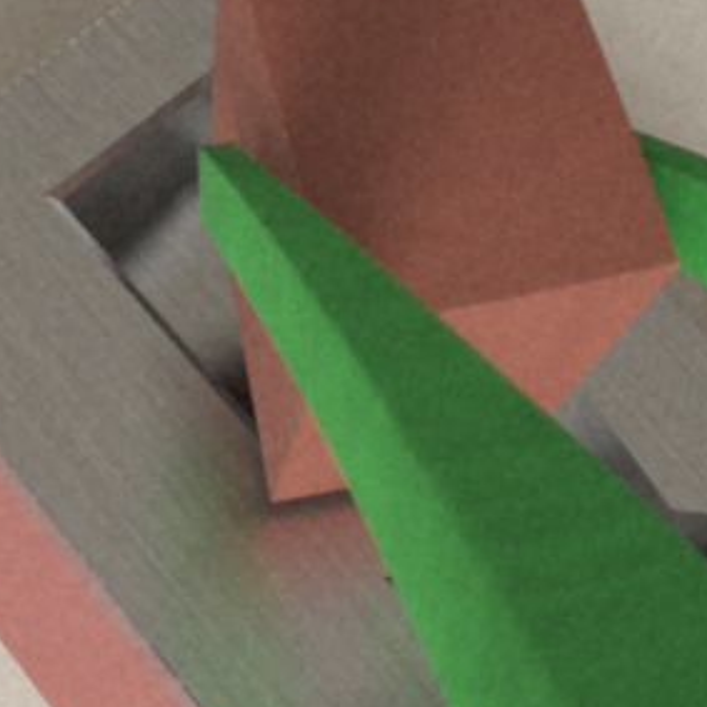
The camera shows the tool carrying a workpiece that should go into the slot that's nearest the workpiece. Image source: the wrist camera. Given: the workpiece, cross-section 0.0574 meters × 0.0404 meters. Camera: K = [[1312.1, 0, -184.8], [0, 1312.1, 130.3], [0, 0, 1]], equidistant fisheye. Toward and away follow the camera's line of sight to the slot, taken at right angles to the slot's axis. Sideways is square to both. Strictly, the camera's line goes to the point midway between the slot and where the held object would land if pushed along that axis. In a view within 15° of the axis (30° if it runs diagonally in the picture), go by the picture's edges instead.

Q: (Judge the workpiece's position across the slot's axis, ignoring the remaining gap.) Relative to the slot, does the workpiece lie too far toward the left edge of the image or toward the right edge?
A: It lies too far toward the right edge.
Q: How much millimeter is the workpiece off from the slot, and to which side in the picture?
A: 18 mm to the right
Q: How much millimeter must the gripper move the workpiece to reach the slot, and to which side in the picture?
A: 18 mm to the left
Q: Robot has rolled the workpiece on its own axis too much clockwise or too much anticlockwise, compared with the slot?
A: clockwise
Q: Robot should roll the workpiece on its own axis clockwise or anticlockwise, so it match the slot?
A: anticlockwise
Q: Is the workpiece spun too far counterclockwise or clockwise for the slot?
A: Clockwise
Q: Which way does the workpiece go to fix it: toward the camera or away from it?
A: Away from the camera, 11 mm.
